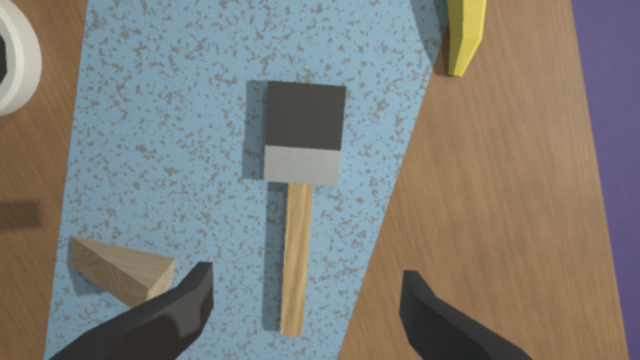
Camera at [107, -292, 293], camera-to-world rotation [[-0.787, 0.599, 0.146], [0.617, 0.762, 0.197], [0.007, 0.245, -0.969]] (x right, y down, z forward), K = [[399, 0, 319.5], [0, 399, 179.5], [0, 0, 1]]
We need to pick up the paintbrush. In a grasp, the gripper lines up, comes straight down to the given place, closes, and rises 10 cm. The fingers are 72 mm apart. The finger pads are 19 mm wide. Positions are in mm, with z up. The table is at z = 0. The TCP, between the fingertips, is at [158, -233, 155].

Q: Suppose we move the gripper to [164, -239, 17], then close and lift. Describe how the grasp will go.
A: The fingers miss it, and close on air.

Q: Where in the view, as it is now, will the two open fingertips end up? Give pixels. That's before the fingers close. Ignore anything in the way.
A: [250, 187] and [350, 192]

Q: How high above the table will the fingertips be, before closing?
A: 17 mm
